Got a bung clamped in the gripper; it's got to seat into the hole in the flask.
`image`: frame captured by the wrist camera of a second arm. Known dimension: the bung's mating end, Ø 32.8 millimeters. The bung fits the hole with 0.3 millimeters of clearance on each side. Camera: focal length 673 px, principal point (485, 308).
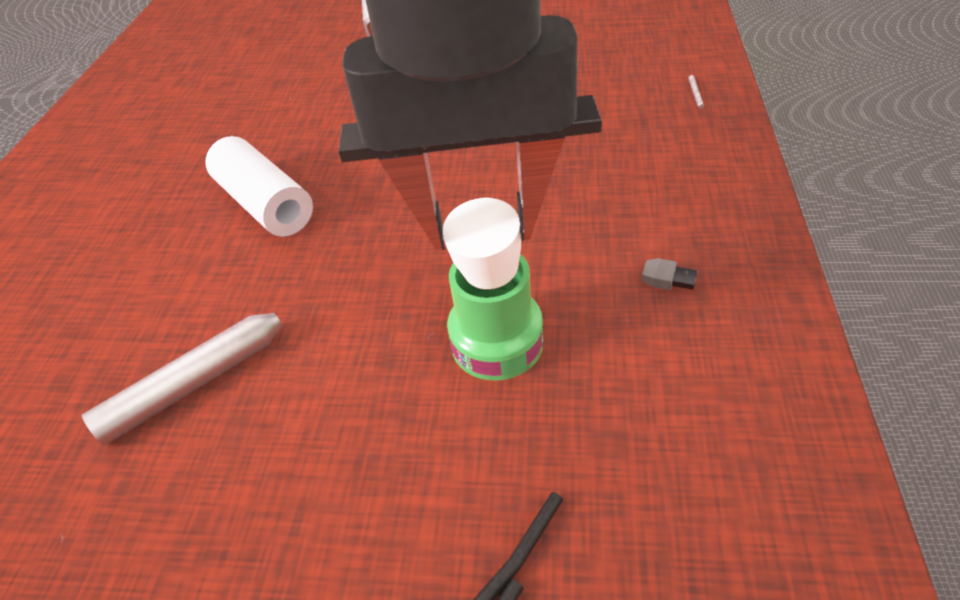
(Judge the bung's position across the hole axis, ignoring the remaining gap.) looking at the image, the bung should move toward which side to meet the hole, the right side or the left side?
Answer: the left side

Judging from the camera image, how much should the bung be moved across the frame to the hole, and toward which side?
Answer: 1 mm toward the left

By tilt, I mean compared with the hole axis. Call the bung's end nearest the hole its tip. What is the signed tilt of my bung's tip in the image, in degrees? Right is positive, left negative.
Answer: 5°

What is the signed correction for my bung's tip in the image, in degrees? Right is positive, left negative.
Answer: -5°

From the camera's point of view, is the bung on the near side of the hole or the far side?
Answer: The near side.

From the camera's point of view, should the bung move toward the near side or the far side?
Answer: Toward the far side.

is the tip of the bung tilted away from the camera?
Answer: yes

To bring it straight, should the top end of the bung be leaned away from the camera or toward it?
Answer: Lean it 7 degrees away from the camera.

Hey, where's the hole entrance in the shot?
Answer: (489, 272)

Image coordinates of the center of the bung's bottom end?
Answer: (490, 266)

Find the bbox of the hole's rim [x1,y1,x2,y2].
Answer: [455, 249, 523, 297]

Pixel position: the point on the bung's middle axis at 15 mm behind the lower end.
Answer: (485, 246)

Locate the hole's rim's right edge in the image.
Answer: (523, 268)

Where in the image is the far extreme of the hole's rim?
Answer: (486, 249)

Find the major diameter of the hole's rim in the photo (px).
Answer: 68 px

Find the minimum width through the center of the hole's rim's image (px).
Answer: 48 px

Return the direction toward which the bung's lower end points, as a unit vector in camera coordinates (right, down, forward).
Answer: [0.16, 0.56, 0.81]

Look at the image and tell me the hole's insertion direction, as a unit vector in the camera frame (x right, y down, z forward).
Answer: [0.09, 0.67, 0.74]

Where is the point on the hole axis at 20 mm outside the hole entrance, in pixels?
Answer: (485, 242)

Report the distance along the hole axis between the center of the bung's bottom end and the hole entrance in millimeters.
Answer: 5 mm

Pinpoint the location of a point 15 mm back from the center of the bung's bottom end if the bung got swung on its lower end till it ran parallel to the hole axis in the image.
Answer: (488, 243)

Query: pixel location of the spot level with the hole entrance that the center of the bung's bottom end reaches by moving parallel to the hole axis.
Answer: (491, 274)

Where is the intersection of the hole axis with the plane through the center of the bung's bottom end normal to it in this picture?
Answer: (488, 264)
